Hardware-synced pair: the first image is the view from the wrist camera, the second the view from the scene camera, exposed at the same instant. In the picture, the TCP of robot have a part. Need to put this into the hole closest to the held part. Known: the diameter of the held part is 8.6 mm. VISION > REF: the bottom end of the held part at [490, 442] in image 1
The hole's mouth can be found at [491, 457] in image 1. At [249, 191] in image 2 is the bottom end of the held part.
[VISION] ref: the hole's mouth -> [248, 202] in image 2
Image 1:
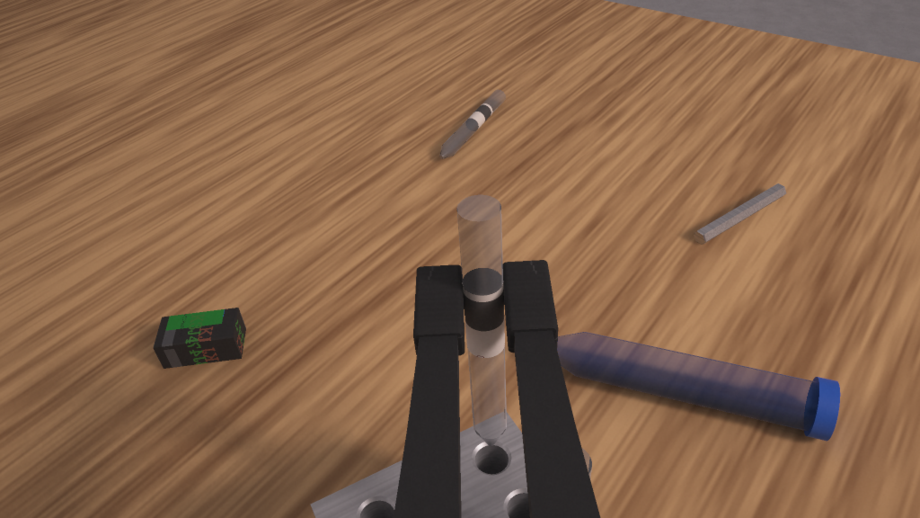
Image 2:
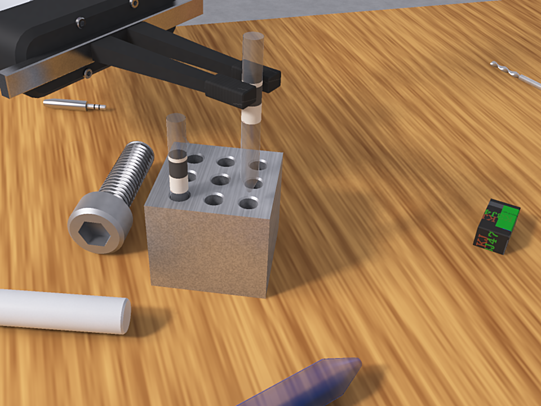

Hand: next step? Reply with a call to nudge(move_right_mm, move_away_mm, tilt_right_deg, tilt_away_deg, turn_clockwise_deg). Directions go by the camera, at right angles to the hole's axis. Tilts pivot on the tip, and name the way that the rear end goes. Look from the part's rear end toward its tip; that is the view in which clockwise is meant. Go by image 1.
nudge(0.0, -0.1, 0, 0, 0)
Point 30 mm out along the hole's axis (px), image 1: [487, 386]
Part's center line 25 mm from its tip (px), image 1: [487, 381]
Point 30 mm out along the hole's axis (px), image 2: [250, 149]
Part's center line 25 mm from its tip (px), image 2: [250, 145]
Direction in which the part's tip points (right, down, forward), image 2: [-0.04, 0.80, 0.59]
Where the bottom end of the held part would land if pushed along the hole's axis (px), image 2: [248, 202]
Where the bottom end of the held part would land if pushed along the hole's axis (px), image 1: [491, 457]
